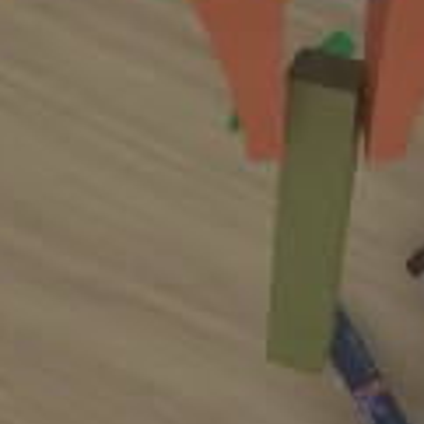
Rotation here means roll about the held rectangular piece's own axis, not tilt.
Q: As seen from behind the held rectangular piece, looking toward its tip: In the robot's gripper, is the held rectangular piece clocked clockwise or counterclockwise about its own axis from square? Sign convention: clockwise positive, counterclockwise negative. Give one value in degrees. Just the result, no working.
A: 18
